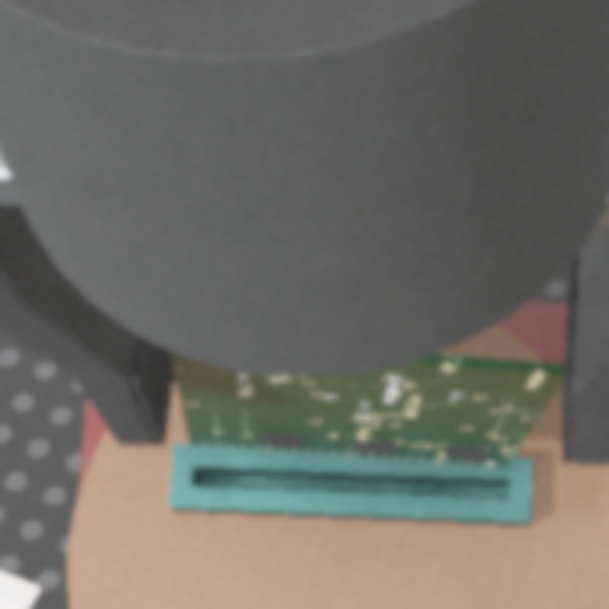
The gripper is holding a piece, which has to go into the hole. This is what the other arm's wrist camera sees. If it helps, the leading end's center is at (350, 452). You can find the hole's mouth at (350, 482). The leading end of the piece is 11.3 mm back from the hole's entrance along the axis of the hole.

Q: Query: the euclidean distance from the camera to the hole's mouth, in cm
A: 33.4 cm
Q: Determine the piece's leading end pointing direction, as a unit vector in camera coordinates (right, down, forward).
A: [-0.13, 0.12, 0.98]
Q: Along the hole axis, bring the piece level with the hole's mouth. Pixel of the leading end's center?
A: (358, 467)
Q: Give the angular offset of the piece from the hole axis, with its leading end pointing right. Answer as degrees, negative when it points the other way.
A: -8
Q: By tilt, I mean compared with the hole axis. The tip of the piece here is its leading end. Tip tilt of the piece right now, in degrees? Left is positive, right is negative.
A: +8°
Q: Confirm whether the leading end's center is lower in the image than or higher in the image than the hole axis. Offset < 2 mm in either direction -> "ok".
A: higher
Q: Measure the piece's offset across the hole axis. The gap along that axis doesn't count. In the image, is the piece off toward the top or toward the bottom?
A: Top
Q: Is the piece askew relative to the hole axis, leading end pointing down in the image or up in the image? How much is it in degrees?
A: 2 degrees up
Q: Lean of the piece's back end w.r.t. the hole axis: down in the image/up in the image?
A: down
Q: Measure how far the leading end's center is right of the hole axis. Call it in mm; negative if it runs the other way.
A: 1.2
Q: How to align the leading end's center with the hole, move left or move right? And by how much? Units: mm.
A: 1.2 mm left
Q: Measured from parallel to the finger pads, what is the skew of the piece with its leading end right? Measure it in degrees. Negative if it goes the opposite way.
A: -9
